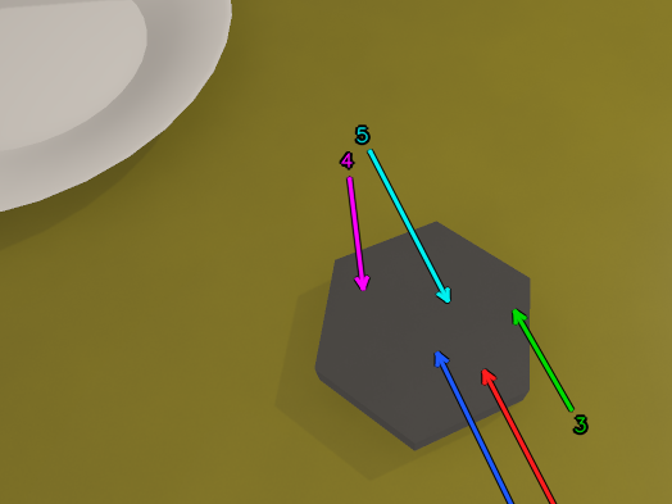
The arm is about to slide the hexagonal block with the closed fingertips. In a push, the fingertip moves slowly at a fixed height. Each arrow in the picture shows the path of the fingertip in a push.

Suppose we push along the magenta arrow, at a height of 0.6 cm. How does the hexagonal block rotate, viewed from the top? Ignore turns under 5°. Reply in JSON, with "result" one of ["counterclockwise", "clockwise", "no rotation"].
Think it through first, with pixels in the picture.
The push goes from (349, 178) to (363, 288).
In the picture, it goes mostly down.
The center of mass is at (426, 328).
The push's line passes left of the center of mass.
Pushing down, left of the center of mass, turns it counterclockwise.
Answer: {"result": "counterclockwise"}
